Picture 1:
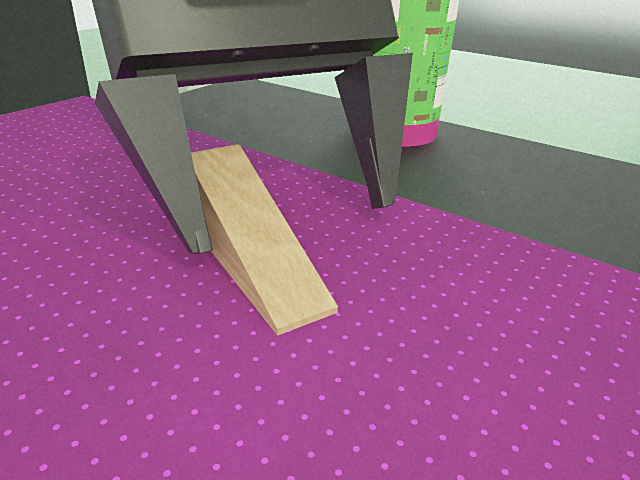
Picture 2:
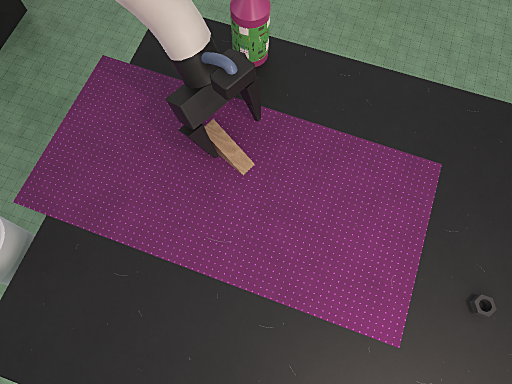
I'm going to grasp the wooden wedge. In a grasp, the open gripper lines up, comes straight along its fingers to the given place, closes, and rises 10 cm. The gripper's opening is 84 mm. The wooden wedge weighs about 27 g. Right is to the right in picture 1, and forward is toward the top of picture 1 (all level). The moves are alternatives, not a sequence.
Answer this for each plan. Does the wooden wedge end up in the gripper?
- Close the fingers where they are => Yes
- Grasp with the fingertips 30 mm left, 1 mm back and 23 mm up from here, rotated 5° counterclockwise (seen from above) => Yes
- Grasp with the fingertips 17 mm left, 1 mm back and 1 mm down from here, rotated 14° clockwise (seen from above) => Yes
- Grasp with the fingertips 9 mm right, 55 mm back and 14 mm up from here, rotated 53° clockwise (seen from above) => No
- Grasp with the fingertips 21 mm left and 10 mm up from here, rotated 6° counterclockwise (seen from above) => Yes
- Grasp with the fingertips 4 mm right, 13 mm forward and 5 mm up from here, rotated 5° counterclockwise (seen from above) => No
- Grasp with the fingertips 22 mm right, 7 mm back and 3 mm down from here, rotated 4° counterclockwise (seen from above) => No
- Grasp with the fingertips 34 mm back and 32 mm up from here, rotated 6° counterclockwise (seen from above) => No
